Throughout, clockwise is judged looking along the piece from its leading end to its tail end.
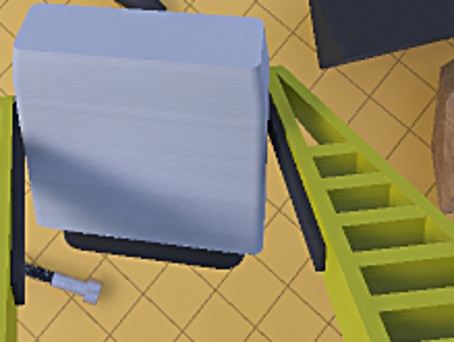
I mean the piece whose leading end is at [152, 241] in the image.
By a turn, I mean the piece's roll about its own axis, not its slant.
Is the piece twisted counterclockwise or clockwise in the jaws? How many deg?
Counterclockwise, 17°
